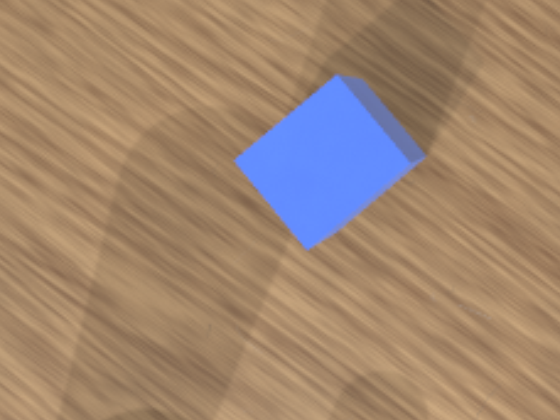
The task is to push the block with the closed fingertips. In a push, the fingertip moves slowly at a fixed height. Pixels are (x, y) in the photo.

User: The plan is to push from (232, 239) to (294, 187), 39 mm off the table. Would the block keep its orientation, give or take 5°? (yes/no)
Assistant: yes
